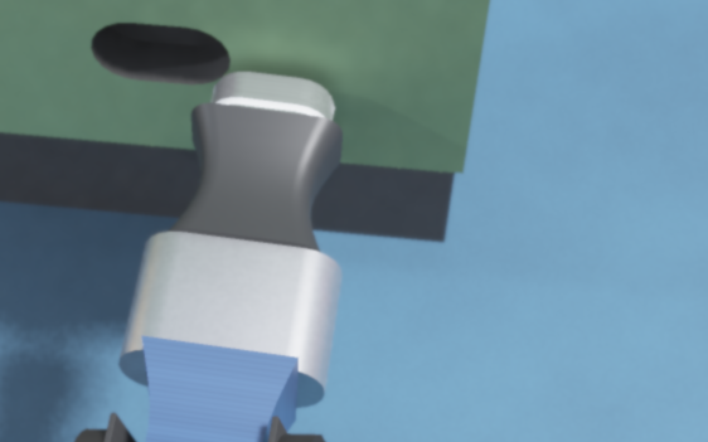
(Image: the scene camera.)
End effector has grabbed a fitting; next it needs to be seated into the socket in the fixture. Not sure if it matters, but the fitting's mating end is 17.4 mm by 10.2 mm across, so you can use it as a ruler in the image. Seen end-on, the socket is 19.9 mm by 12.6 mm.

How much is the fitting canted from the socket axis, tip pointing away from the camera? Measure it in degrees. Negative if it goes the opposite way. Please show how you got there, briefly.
If it were straight, the fitting would be seen about 52° from end-on
It's seen about 54° from end-on
Its tail end leans 54 - 52 = 2° farther from the camera, so its tip points closer to the camera
Answer: -2
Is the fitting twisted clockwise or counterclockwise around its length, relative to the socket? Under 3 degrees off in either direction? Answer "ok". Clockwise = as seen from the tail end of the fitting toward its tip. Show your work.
Across its tip, its midline runs from [217, 88] to [331, 102]
Matched to the socket, that would run from [217, 89] to [331, 102]
So it's rolled about 1° clockwise
Answer: ok
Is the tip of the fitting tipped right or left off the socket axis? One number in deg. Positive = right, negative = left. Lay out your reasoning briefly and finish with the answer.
Tip at [274, 95]
50 mm back along its center line: [214, 413]
If it were straight, that would be at [228, 409]
The difference has a component of 12.6 px left
At about 8.02 px/mm, that's 12.6 / 8.02 = 1.6 mm
Its tail end leans asin(1.6 / 50) = 2° that way, so its tip points right
Answer: +2
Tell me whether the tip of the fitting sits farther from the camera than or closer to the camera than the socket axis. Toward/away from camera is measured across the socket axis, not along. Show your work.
Tip at [274, 95], socket at [160, 54]
Gap along the axis ≈ 1.8 mm
Pushed straight in, it lands at [275, 86]
Its miss has a component of 11.4 px farther from the camera
Scale that way ≈ 4.42 px/mm
Offset = 11.4 / 4.42 = 2.6 mm
Answer: farther
